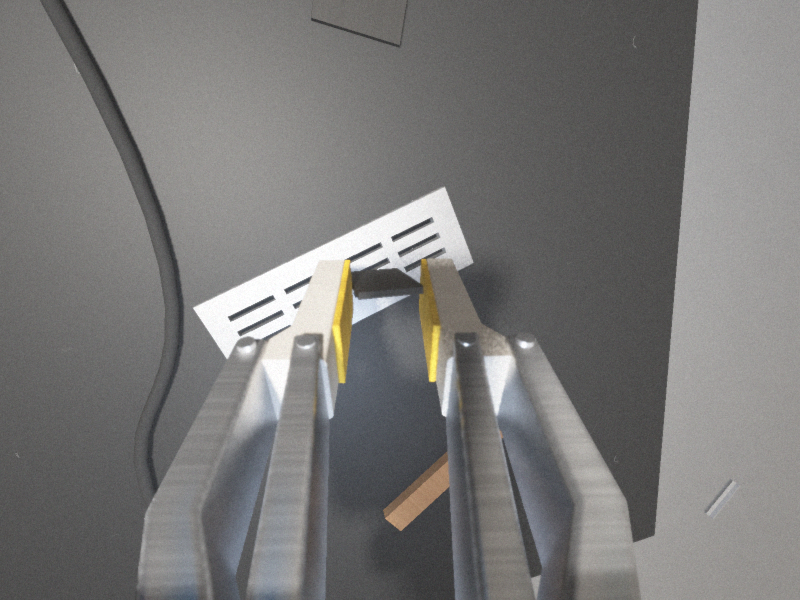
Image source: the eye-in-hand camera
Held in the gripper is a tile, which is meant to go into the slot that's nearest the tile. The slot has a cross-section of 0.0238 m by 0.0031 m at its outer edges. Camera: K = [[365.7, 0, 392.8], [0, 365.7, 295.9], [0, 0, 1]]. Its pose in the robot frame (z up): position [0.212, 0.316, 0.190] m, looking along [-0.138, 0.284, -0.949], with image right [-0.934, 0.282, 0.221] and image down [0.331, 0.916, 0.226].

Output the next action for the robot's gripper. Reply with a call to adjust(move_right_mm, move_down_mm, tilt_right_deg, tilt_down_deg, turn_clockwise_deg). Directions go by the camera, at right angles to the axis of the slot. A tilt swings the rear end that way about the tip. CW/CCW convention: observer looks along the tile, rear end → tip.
adjust(1.1, 1.7, 0, 0, -22)

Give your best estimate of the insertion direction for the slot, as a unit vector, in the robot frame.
[0.00, 0.00, -1.00]

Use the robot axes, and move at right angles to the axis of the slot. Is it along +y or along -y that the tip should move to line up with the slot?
+y

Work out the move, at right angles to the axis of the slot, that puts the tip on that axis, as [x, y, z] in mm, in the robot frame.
[-0.6, 1.9, 0.0]

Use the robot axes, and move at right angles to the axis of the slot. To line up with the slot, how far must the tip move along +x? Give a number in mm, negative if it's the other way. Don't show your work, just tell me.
-0.6

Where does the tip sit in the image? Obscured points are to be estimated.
[371, 272]

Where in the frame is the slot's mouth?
[368, 270]

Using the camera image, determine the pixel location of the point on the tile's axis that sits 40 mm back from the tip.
[390, 291]

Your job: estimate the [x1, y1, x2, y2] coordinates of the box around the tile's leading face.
[345, 267, 396, 277]

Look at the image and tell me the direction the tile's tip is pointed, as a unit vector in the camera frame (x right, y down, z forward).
[-0.22, -0.23, 0.95]

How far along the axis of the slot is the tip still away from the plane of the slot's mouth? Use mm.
Hard to tell when looking along the axis: probably 4 to 24 mm. A side view would settle it.

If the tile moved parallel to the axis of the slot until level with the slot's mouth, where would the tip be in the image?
[365, 266]
